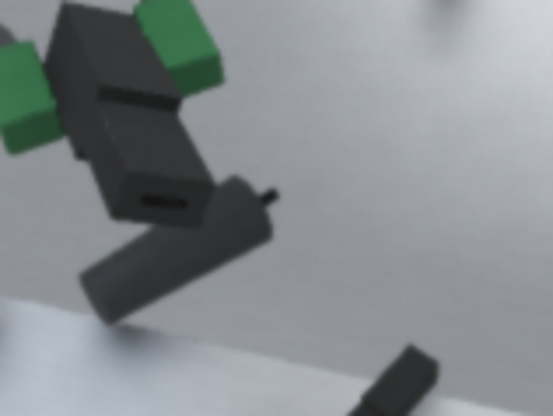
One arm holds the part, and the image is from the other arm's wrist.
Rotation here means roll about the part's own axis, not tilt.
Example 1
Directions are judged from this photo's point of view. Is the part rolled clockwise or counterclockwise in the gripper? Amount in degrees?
31 degrees clockwise
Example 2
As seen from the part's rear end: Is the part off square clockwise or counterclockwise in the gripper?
counterclockwise
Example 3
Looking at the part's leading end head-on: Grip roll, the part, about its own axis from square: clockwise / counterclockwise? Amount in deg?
31 degrees clockwise
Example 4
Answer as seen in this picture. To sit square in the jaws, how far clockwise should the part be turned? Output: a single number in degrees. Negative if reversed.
-31
